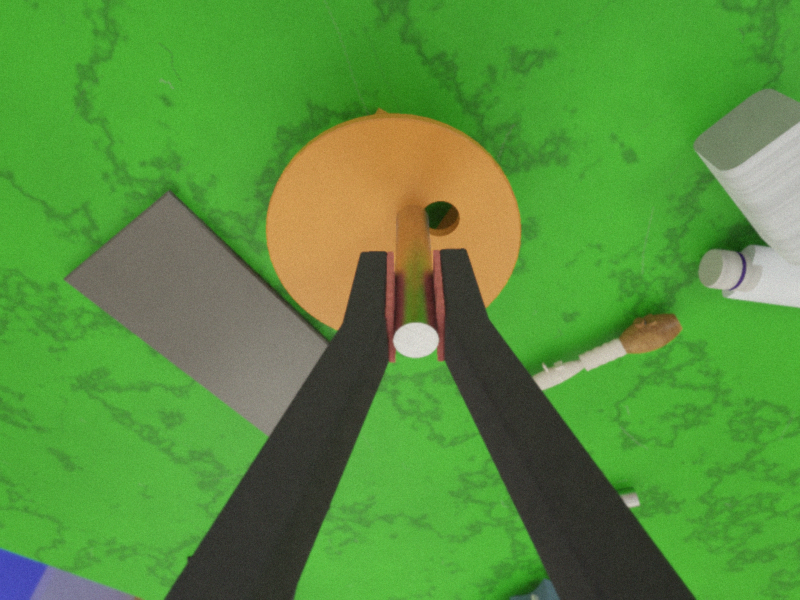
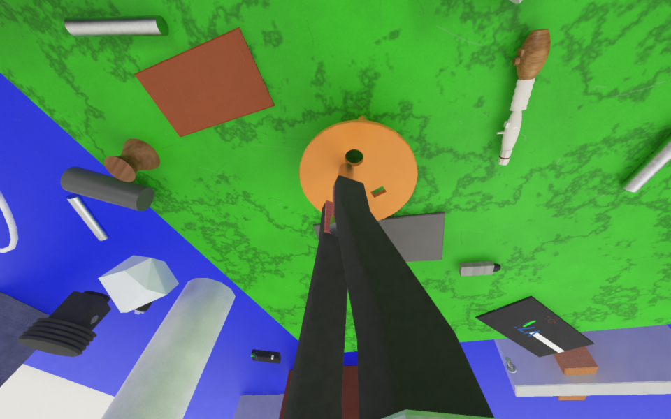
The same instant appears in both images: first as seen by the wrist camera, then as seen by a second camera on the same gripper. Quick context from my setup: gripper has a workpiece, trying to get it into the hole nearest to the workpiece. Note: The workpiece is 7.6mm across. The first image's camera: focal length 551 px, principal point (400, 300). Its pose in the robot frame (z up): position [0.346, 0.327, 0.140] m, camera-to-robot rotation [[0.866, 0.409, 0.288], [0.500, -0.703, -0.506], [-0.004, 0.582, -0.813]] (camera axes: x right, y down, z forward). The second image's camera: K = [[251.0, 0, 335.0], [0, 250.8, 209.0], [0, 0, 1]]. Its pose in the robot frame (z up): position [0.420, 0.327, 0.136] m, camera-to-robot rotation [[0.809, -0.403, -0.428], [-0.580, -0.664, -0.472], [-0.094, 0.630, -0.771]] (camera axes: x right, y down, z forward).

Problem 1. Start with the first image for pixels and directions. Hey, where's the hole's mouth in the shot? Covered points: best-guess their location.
(440, 219)

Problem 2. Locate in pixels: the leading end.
(412, 219)

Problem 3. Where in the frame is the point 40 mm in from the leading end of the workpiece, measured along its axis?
(415, 325)

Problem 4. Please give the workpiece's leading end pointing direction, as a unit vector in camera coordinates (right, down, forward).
[0.00, -0.58, 0.81]

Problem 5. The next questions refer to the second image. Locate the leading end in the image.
(346, 169)

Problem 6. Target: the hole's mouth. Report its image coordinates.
(354, 158)

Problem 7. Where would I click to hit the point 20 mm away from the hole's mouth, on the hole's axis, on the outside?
(352, 179)

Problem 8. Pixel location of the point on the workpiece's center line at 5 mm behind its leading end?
(345, 174)

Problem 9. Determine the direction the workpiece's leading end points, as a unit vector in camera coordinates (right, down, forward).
[0.09, -0.63, 0.77]

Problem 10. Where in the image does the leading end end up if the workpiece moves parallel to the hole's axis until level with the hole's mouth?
(346, 167)

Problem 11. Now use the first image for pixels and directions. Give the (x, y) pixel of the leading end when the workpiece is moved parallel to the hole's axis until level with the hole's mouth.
(412, 215)

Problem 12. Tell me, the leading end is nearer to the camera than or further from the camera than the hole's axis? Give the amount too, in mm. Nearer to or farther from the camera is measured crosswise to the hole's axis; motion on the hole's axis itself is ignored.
Nearer, 1.6 mm

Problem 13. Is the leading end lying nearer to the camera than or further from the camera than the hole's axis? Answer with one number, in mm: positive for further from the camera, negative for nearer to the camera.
-1.6
